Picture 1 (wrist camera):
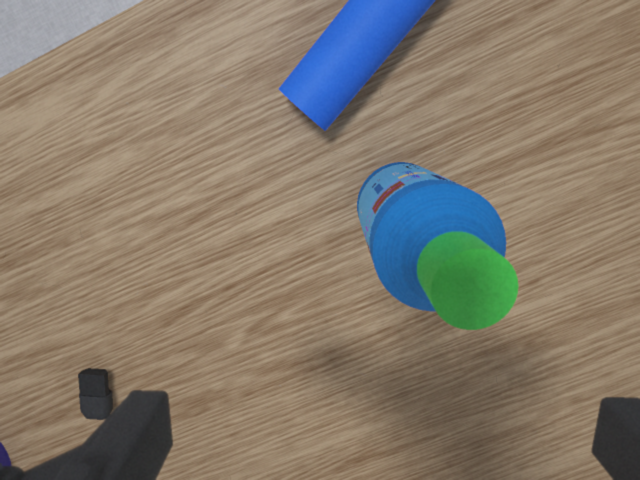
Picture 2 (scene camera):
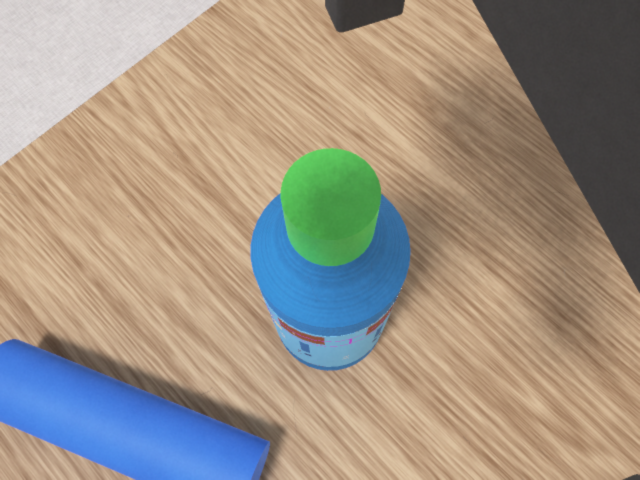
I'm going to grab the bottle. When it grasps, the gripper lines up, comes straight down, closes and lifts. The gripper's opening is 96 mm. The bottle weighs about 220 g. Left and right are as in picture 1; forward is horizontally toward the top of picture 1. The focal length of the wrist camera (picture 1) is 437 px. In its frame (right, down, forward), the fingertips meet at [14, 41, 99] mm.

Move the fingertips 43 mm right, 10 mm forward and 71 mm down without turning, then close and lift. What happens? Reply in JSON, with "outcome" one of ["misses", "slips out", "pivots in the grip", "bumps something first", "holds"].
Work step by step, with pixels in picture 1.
Open fingertips: [346, 275] and [603, 278]
Their height above the table: 132 mm
Way in: clear.
The fingers overlap it by 23 mm from their tips.
Width at the pads: 28 mm
Once gripped, the pads press on it head-on.
Weight: about 220 g
Center of mass: [418, 226], 3 mm horizontally from the middle of where it's gripped
The pads can hold that.
Answer: {"outcome": "holds"}

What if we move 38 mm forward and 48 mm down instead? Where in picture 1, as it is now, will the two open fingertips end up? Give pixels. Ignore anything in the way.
[214, 215] and [523, 217]

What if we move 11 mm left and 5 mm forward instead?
[119, 400] and [545, 407]
